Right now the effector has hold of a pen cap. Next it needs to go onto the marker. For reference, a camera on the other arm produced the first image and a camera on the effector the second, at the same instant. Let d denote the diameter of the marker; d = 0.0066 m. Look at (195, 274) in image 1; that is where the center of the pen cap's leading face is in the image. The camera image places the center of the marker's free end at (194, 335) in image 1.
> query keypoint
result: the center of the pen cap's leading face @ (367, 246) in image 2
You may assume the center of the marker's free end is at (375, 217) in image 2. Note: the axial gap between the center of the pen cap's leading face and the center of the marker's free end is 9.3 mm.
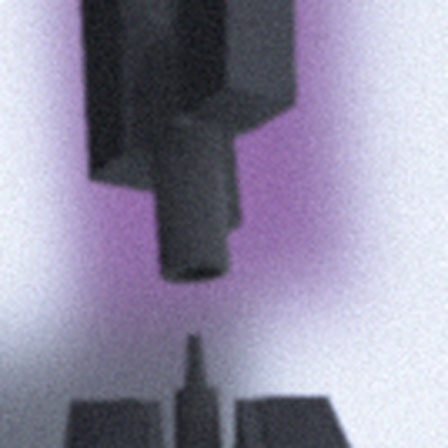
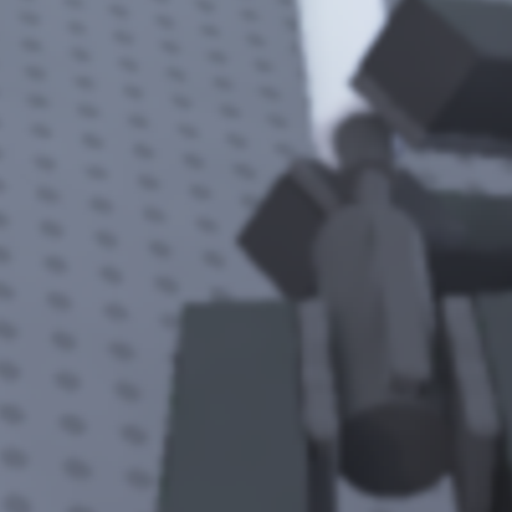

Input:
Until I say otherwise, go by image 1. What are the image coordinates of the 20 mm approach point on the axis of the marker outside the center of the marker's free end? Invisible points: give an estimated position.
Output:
(189, 196)
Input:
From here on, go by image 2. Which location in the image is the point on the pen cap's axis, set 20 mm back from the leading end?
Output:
(382, 361)
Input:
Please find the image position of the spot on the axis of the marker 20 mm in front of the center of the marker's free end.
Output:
(391, 315)
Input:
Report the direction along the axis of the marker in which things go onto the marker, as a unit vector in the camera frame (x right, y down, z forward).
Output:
[0.12, -0.52, 0.85]
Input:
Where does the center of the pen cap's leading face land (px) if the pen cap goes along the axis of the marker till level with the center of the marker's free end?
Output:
(360, 203)
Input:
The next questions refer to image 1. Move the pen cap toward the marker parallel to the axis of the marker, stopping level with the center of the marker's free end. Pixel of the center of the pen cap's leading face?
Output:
(197, 339)
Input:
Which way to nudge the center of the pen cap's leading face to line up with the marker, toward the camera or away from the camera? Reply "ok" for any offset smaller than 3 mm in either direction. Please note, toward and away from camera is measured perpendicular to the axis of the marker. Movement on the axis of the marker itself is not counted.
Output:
ok
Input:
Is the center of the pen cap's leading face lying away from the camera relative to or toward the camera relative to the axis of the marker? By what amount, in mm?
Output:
away, 2.1 mm
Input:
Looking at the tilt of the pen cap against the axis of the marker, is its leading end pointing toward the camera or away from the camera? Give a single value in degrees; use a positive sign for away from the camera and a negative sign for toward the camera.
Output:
1
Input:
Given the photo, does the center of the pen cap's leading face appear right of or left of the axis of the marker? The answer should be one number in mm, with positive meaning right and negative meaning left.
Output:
0.4
